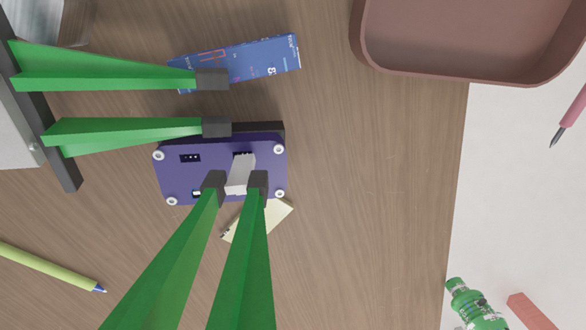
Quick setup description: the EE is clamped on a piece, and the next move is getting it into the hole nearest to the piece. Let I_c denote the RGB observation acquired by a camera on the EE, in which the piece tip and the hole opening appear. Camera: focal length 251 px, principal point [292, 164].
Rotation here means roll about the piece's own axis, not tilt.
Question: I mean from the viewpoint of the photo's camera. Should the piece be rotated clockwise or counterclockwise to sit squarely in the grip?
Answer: clockwise
